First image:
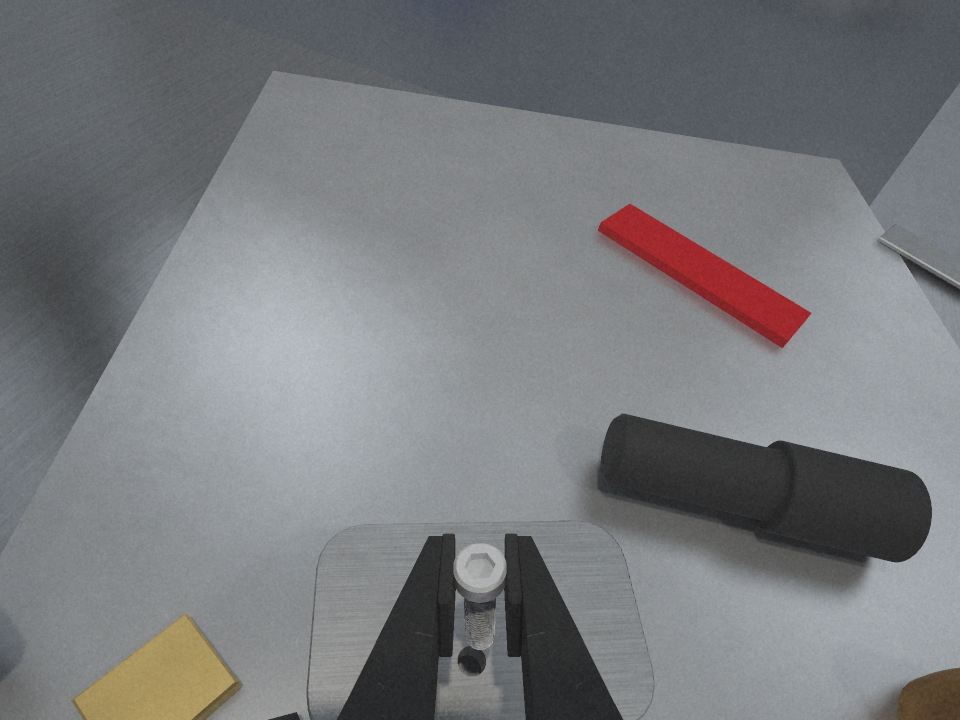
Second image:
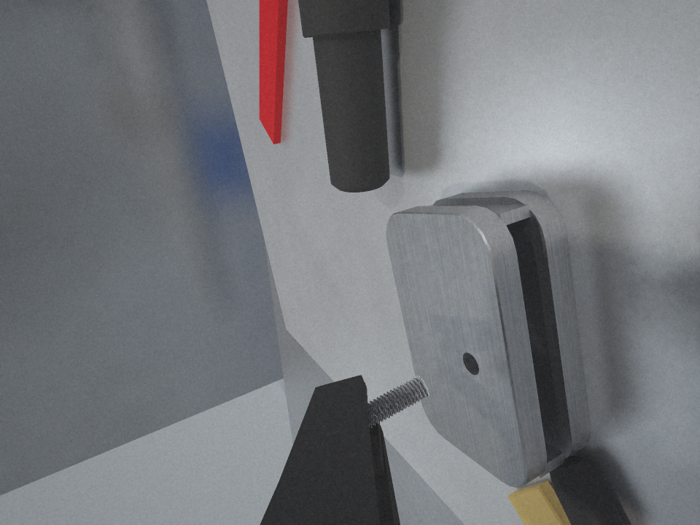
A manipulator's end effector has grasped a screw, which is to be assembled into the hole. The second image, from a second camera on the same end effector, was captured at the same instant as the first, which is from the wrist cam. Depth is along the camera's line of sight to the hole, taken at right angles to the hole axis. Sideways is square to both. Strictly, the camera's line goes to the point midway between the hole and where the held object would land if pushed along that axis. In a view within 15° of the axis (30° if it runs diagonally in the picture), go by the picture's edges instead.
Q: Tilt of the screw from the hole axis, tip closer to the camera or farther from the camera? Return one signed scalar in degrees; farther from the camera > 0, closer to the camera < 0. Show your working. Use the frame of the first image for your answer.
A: Tip at (480, 635)
20 mm back along its center line: (480, 586)
If it were straight, that would be at (496, 599)
The difference has a component of 4.6 px farther from the camera
At about 5.47 px/mm, that's 4.6 / 5.47 = 0.8 mm
Its back end leans asin(0.8 / 20) = 2° that way, so its tip points closer to the camera
Answer: -2
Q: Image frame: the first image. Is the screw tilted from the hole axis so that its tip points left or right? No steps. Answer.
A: Right
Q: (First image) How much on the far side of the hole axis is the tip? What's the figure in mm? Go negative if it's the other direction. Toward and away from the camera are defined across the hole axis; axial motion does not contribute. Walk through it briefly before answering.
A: The first image: tip at (480, 635), hole at (471, 660)
The second image: tip at (423, 385), hole at (470, 363)
Let g be the gap along the axis, d the offset away from the first image's camera, and s the offset to the right in the first image
s ≈ -0.6 mm
In the first image it looks 4.8 mm out along the axis: 0.29 g + 0.96 d + 0.01 s = 4.8
In the second image it looks 13.1 mm out along the axis: 0.86 g + 0.23 d - 0.46 s = 13.1
Solving: g = 14.8 mm, d = 0.5 mm
Answer: 0.5
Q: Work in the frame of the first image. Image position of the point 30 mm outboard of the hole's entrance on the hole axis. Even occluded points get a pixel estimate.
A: (494, 612)
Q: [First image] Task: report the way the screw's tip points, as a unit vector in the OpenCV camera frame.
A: [0.00, 0.74, 0.68]
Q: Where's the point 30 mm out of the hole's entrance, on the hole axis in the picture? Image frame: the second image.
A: (373, 410)
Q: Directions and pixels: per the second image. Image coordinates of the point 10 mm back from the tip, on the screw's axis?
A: (389, 404)
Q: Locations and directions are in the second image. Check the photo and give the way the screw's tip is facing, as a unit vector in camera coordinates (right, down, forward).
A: [0.89, -0.40, 0.23]
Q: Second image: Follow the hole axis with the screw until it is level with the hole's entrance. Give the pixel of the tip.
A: (469, 363)
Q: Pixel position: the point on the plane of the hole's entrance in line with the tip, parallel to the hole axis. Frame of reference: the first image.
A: (470, 657)
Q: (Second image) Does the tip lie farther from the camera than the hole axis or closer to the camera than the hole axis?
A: Farther
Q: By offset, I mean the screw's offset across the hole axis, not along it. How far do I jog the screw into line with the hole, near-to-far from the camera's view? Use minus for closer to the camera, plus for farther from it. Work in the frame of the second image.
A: -0.8 mm
